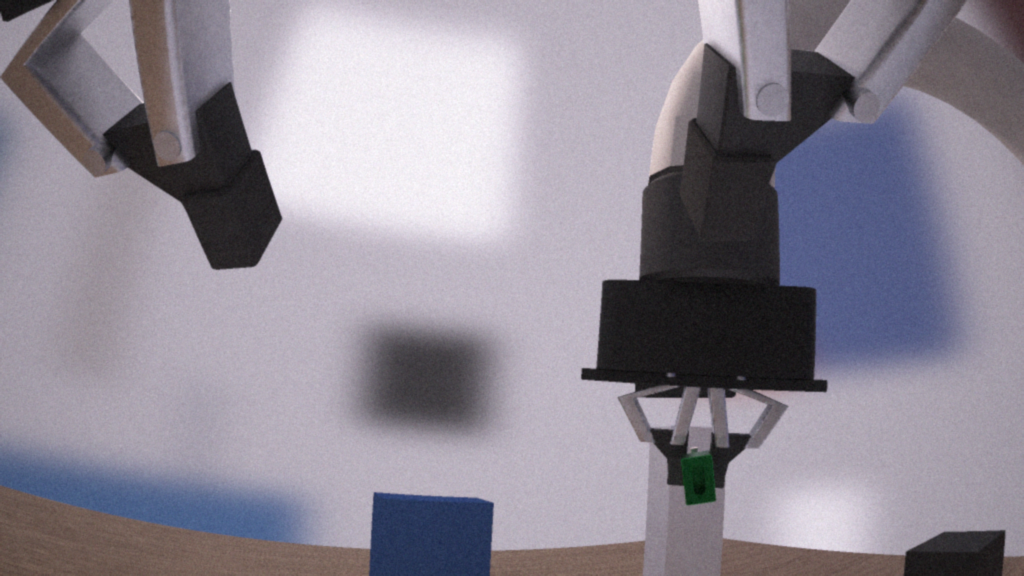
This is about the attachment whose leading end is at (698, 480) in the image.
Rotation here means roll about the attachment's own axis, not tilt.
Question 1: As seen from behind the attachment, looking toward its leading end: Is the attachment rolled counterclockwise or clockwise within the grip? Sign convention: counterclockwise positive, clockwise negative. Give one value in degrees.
-12

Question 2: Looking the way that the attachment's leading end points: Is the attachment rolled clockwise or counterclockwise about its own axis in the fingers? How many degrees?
Clockwise, 12°

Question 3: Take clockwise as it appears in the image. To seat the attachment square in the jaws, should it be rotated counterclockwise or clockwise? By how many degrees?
Clockwise, 12°

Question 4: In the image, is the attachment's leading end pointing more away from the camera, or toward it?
Toward
